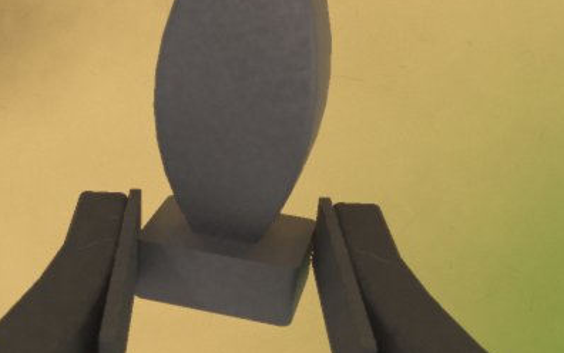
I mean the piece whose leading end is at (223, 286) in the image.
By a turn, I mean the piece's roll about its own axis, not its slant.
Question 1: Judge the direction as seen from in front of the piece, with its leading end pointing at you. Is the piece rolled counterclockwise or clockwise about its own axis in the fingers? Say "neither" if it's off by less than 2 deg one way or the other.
counterclockwise
